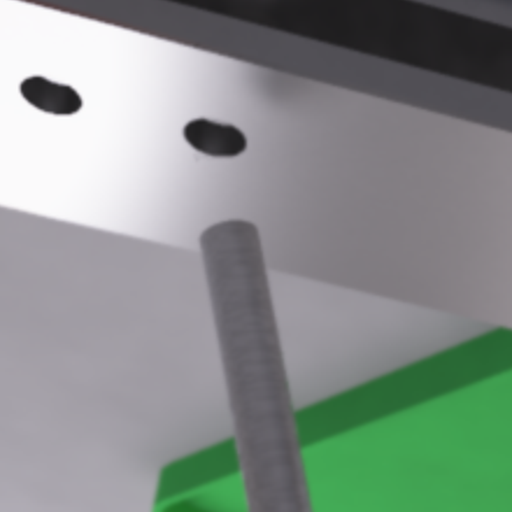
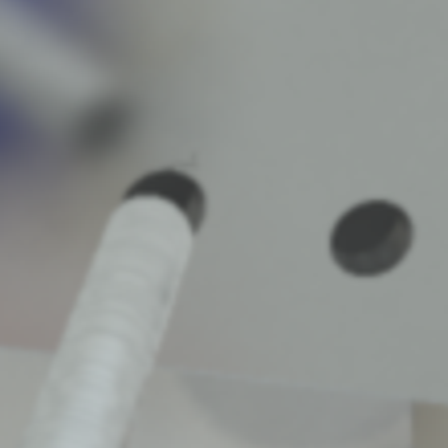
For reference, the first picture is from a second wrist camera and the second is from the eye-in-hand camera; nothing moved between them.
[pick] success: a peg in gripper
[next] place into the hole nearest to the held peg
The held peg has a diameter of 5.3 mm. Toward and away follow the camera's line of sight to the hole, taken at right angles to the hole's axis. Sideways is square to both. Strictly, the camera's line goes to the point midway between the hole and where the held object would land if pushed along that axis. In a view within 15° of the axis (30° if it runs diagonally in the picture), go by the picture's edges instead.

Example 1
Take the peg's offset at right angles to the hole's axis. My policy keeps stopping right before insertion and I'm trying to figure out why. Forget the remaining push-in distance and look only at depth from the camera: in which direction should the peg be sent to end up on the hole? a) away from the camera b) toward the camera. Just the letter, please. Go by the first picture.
b
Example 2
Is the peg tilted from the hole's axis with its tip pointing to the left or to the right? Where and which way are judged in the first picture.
Left
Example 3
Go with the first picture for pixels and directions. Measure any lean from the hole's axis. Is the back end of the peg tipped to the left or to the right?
right
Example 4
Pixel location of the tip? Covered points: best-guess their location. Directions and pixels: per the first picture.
[228, 236]
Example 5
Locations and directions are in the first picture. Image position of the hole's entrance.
[214, 138]
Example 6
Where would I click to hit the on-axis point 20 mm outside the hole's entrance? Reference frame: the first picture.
[172, 334]
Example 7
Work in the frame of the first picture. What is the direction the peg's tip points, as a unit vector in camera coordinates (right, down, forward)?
[-0.18, -0.93, 0.32]
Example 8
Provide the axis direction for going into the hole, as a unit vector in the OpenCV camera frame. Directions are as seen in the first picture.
[0.15, -0.93, 0.34]
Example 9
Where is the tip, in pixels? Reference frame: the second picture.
[149, 236]
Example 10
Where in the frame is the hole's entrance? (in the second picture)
[163, 209]
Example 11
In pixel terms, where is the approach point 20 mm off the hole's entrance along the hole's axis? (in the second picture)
[228, 355]
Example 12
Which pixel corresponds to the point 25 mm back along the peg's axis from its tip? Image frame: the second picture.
[80, 427]
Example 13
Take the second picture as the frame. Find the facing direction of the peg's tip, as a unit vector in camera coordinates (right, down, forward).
[0.20, -0.47, 0.86]
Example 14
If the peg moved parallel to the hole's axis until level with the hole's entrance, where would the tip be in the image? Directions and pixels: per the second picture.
[124, 179]
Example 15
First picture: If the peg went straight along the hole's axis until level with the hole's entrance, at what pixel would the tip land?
[245, 157]
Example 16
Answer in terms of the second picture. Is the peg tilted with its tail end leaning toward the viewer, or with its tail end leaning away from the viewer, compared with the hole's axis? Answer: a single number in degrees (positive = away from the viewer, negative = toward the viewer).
-9
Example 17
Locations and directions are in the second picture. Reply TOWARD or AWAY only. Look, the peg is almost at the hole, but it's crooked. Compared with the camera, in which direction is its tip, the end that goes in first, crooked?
AWAY
